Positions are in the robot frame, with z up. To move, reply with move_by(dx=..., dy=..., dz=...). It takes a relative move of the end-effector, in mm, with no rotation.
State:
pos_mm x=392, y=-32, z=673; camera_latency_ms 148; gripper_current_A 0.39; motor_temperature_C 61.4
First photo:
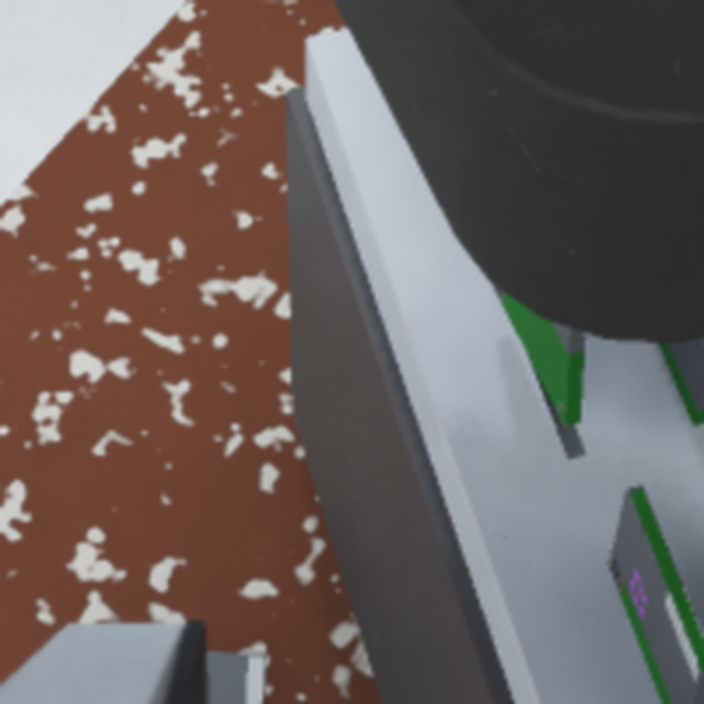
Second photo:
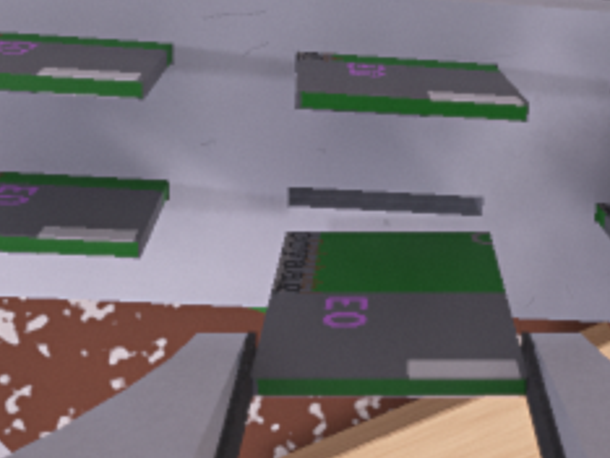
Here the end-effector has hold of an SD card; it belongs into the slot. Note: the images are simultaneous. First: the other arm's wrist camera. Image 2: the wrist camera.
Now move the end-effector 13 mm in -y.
move_by(dx=0, dy=-13, dz=0)
